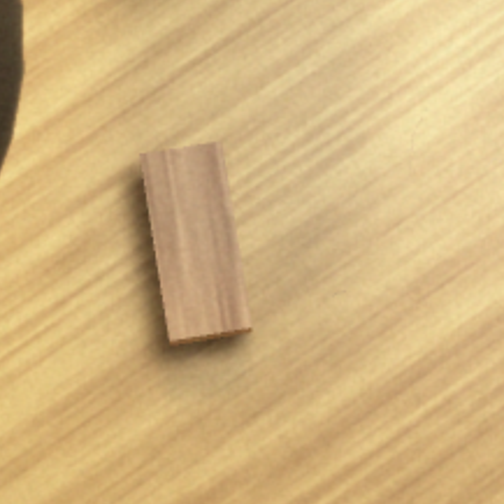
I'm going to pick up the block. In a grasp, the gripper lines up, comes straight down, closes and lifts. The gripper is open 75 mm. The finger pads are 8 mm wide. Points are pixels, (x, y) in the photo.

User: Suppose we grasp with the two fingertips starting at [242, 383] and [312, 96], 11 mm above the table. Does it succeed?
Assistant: No.
